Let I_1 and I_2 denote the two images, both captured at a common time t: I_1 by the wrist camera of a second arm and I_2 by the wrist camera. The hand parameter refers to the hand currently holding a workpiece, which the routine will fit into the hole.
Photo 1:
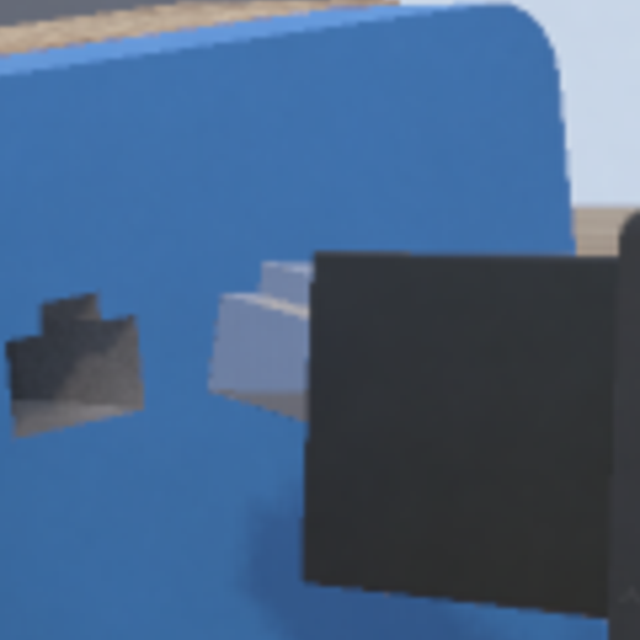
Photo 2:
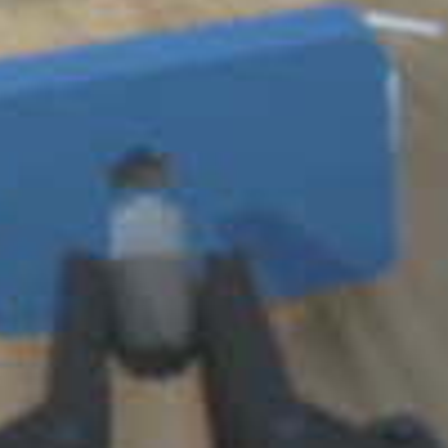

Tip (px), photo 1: (277, 342)
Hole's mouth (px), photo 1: (76, 375)
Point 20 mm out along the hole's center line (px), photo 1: (257, 389)
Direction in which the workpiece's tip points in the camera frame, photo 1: [-0.68, -0.13, 0.72]
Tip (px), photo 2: (145, 220)
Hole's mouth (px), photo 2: (139, 175)
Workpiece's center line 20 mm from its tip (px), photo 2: (151, 298)
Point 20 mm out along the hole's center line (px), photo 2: (145, 228)
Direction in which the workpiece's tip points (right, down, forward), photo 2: [0.00, -0.54, 0.84]
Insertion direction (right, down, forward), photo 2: [0.00, -0.41, 0.91]
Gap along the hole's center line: 22 mm
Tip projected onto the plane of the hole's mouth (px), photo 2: (138, 160)
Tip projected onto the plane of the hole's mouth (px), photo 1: (74, 329)
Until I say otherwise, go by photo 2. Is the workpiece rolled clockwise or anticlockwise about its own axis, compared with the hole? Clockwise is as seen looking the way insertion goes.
Clockwise
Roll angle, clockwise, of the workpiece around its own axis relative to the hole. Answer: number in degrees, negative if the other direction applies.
10
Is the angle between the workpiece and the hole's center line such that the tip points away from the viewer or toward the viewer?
Toward
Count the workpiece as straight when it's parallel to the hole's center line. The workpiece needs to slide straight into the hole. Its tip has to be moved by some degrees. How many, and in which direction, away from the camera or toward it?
9 degrees, away from the camera.
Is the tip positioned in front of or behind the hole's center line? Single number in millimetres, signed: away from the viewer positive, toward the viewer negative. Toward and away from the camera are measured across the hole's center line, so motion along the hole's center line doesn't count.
-3
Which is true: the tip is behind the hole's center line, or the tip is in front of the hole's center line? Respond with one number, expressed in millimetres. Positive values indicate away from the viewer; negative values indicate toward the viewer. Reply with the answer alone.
-3
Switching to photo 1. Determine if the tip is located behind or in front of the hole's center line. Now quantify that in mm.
0 mm
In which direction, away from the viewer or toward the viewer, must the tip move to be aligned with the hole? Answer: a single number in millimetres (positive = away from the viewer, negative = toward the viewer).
0
